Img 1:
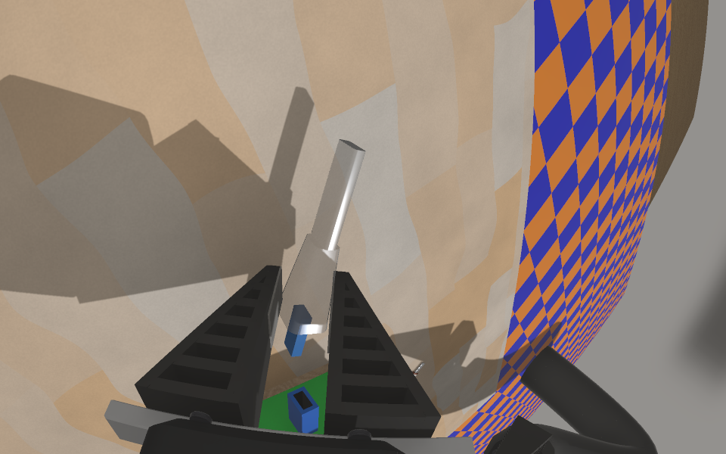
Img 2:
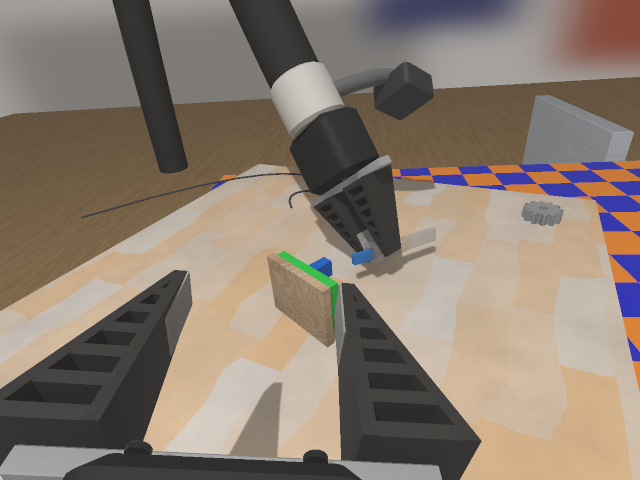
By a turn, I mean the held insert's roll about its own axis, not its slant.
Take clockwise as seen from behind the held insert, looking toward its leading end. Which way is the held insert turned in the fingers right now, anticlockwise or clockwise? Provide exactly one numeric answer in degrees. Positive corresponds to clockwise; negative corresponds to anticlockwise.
-28.4

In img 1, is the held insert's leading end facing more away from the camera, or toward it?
Away

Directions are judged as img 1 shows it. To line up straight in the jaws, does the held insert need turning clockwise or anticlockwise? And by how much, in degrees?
Clockwise, 28.4°

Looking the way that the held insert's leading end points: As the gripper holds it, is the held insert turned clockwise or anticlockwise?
Anticlockwise
